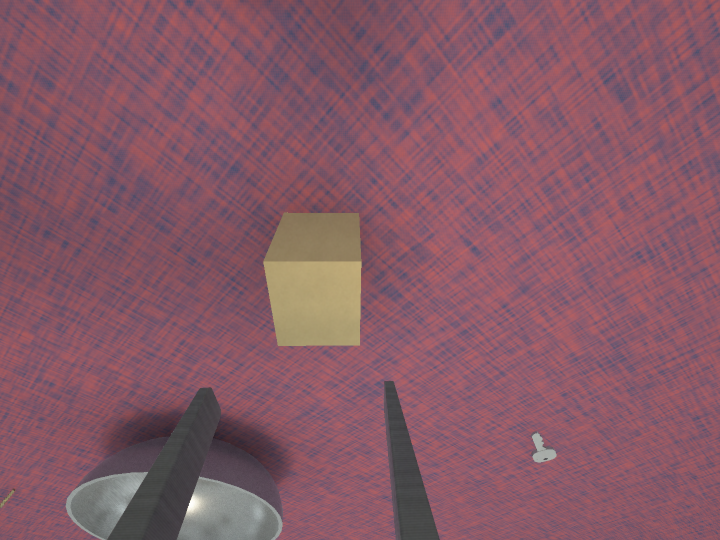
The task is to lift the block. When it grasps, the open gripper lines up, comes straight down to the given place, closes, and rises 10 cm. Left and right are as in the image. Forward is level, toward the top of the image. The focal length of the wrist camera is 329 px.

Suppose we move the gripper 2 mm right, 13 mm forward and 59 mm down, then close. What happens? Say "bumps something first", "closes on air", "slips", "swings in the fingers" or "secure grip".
secure grip

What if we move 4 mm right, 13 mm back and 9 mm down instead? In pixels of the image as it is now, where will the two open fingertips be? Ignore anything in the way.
(241, 399) and (390, 394)

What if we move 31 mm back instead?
(234, 444) and (380, 439)
